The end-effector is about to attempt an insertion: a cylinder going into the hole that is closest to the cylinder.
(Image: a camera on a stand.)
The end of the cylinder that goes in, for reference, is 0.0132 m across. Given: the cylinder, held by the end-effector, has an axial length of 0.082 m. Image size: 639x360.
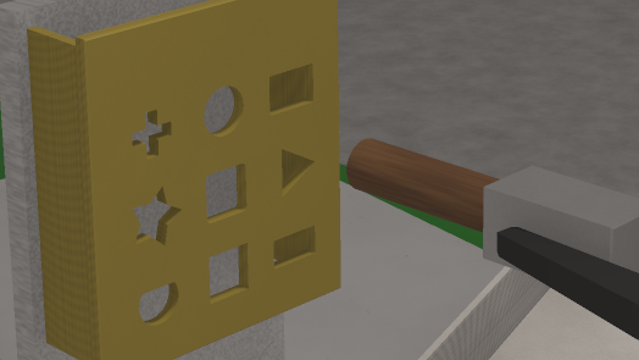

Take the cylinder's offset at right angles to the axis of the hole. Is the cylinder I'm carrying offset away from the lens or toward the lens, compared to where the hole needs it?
It's offset away from the lens.
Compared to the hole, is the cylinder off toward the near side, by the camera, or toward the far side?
Toward the far side, 1.2 mm.
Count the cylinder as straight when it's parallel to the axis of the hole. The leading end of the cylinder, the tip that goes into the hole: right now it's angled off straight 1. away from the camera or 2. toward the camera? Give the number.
2
